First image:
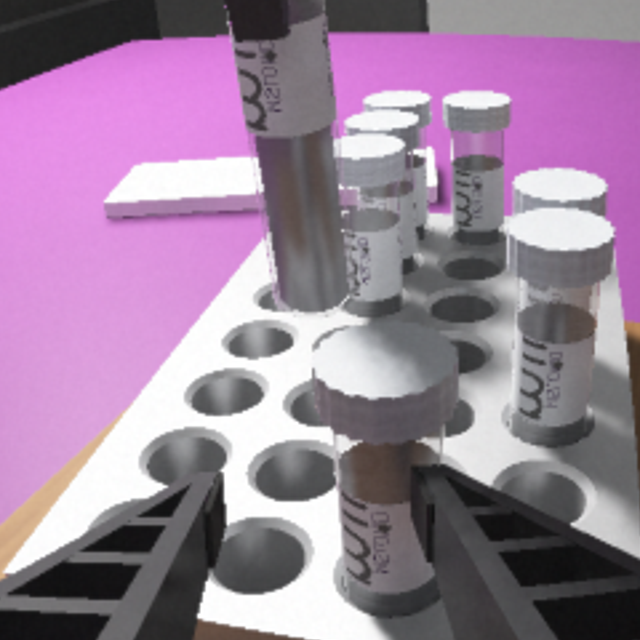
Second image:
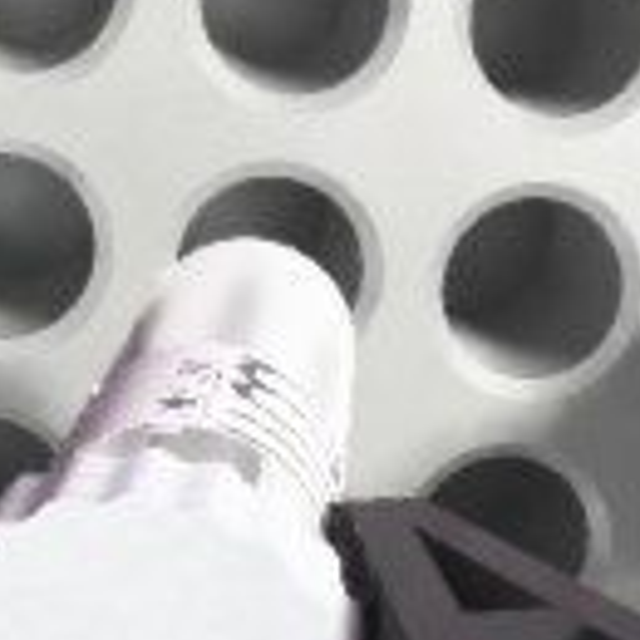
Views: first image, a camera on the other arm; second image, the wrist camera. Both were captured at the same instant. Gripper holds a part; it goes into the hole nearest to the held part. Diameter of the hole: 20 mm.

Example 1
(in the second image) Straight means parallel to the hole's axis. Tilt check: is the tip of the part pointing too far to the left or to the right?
right
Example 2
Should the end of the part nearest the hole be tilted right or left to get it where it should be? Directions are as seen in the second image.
left
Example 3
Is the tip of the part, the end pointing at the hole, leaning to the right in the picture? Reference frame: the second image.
Yes
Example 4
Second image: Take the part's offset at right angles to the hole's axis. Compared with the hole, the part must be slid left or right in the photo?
Right
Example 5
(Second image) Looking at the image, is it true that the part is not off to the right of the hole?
Yes
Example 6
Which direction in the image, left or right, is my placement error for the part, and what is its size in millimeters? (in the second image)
Left, 5 mm
